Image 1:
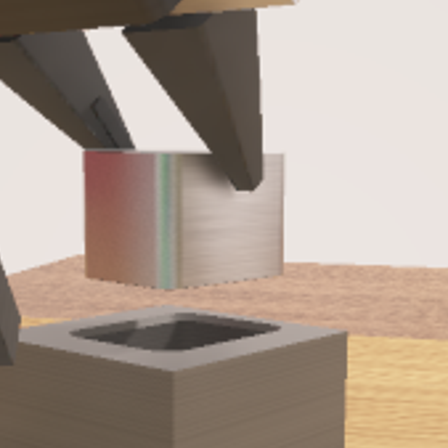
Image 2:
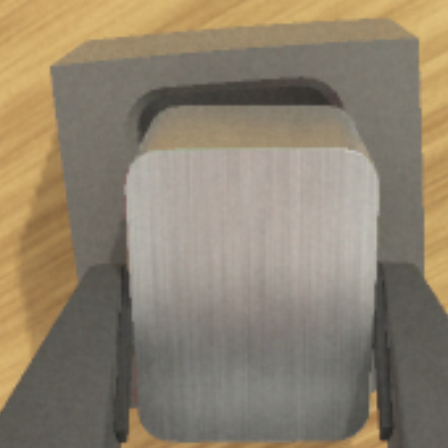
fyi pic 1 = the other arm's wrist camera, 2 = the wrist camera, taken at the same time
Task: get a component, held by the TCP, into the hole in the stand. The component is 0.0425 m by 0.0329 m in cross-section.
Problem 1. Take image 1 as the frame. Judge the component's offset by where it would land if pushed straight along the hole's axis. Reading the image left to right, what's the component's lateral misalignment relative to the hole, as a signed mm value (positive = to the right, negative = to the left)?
+2.0 mm

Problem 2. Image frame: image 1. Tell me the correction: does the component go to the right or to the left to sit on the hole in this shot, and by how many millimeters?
To the left, 2.0 millimeters
